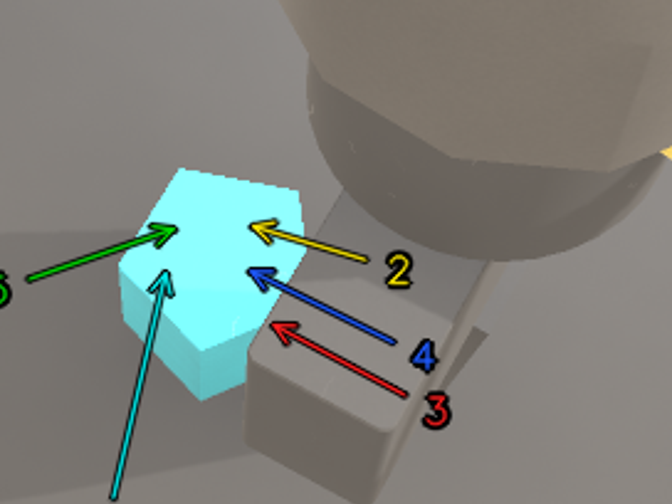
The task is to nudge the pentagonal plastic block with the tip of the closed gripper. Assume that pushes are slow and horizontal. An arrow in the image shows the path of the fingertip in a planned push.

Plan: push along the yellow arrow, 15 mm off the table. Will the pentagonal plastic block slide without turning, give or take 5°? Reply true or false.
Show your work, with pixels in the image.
The push goes from (365, 259) to (253, 226).
In the image, it goes mostly left.
The center of mass is at (221, 283).
The push's line passes above the center of mass.
Pushing left, above the center of mass, turns it counterclockwise.
Answer: false
